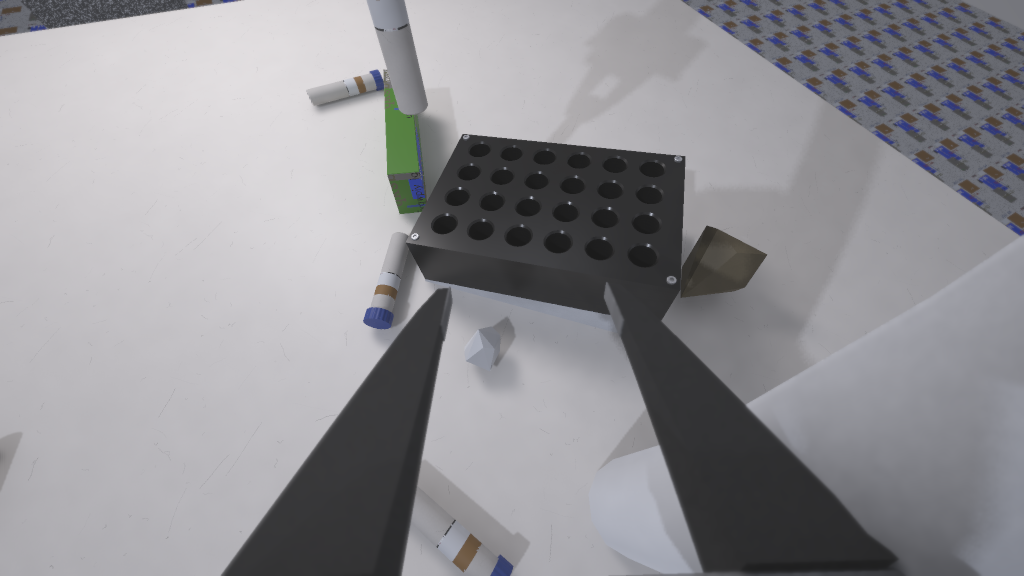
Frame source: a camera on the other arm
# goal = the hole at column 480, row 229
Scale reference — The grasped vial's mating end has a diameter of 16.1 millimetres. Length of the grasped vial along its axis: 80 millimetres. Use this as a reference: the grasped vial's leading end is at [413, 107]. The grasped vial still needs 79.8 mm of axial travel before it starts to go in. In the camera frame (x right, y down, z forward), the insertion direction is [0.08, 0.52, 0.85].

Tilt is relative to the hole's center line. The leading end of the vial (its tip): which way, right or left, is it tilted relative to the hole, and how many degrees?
Left, 4°
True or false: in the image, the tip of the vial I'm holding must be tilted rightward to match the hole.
True
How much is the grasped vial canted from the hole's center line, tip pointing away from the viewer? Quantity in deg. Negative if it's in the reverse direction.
-2
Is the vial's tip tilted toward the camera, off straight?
Yes.
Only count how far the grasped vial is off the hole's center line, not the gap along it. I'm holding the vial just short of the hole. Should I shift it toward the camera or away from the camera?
I should shift it toward the camera.
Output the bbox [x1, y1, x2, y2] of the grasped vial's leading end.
[400, 101, 426, 115]
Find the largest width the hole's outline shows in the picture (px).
24
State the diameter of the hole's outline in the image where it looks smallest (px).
18
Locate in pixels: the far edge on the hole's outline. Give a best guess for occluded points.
[477, 220]
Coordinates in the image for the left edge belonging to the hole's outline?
[468, 232]
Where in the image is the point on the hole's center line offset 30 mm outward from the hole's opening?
[473, 198]
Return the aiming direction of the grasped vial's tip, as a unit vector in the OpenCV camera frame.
[0.03, 0.56, 0.83]
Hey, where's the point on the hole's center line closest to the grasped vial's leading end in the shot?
[456, 128]
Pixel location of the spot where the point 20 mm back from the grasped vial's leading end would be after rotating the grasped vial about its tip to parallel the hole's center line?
[401, 70]
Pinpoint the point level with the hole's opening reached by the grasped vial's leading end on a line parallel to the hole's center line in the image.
[447, 209]
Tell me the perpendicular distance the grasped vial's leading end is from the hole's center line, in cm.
3.34
